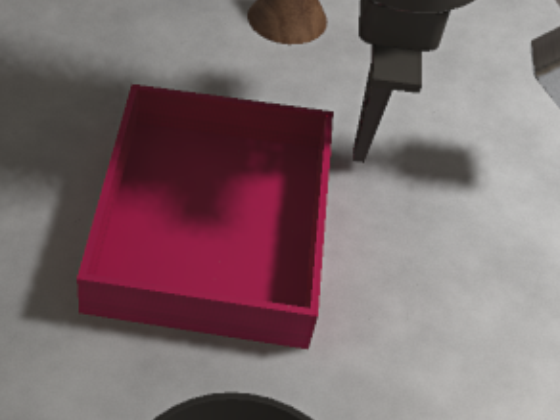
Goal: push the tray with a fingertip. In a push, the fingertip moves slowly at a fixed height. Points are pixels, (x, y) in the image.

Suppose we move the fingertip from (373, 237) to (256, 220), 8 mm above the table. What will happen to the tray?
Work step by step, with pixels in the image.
In the image, it goes mostly left.
The center of mass is at (212, 213).
The push's line passes through the center of mass.
Pushing left, through the center of mass, slides it with almost no turn.
Answer: It slides along with almost no turn.
